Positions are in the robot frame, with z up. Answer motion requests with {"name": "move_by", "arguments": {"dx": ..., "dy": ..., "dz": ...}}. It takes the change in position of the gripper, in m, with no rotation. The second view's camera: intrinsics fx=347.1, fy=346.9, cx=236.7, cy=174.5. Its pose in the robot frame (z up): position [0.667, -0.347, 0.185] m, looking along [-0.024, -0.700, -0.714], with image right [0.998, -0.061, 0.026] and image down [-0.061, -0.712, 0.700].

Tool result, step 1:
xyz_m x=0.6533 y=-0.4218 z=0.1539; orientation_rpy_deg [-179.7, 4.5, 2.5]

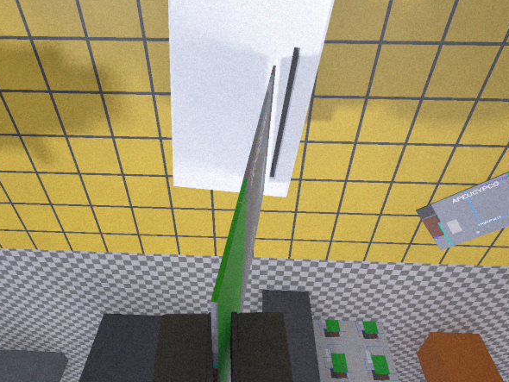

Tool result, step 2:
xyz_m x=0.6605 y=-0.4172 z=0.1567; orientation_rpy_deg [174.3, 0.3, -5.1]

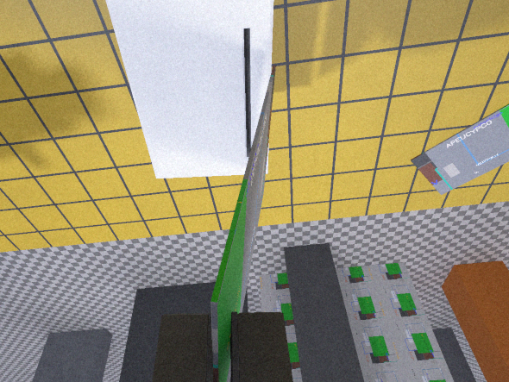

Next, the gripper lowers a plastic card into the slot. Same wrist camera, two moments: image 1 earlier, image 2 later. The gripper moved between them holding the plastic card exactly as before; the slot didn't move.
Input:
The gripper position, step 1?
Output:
x=0.6533 y=-0.4218 z=0.1539

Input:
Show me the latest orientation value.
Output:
[174.3, 0.3, -5.1]

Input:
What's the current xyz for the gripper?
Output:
x=0.6605 y=-0.4172 z=0.1567
